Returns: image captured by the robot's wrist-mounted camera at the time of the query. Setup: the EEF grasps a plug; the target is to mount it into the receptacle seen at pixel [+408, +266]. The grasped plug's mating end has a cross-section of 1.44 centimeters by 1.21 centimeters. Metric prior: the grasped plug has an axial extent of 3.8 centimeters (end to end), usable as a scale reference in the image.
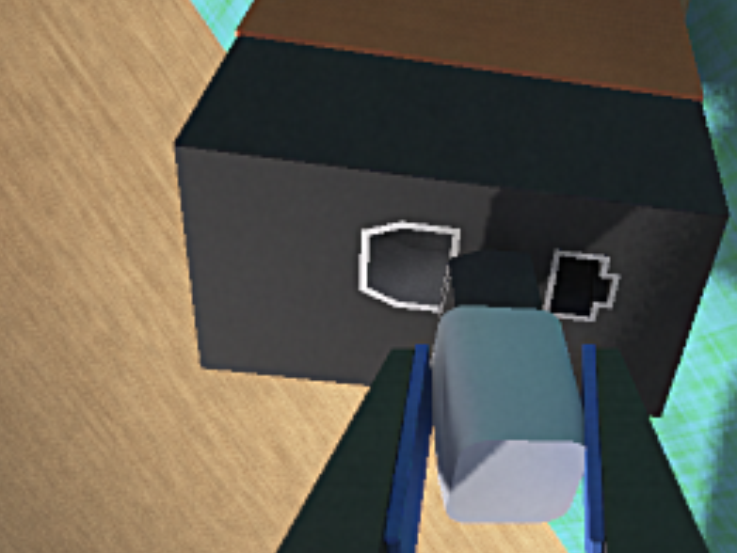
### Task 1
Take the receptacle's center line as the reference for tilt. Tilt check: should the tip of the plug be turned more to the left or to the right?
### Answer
right
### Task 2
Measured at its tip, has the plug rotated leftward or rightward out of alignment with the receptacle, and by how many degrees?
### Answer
Leftward, 9.8°
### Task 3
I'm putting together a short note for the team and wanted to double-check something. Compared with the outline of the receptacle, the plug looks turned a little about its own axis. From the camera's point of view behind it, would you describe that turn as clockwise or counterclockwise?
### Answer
Clockwise
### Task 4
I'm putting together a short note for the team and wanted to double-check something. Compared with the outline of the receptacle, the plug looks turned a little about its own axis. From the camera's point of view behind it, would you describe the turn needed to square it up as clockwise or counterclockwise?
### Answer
Counterclockwise
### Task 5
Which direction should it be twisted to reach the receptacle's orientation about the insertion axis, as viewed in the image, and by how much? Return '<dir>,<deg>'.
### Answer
counterclockwise,4.1
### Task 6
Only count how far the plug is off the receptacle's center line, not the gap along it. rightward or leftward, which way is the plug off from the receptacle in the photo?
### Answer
rightward
